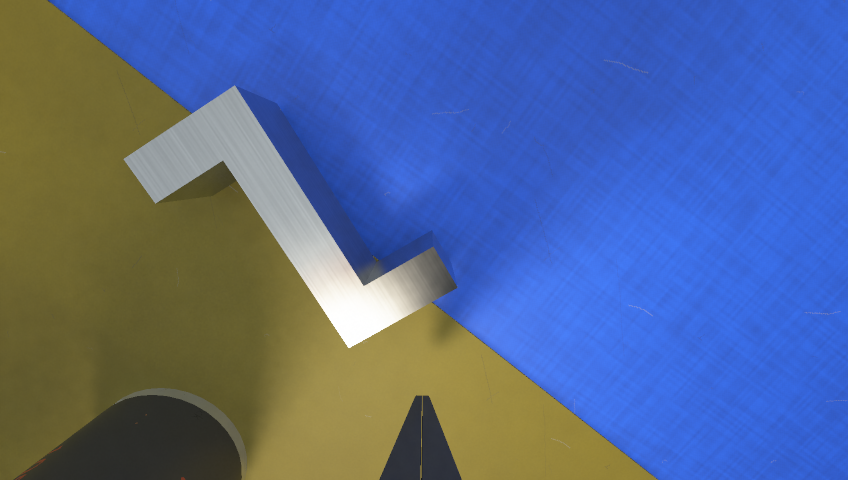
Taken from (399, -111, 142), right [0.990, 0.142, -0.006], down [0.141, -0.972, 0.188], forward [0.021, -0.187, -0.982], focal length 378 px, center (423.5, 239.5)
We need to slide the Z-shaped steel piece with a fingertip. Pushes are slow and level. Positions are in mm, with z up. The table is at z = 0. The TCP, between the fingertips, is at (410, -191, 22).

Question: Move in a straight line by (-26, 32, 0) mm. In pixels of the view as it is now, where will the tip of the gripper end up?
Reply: (360, 304)

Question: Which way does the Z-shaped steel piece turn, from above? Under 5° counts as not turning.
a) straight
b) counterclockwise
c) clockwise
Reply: a
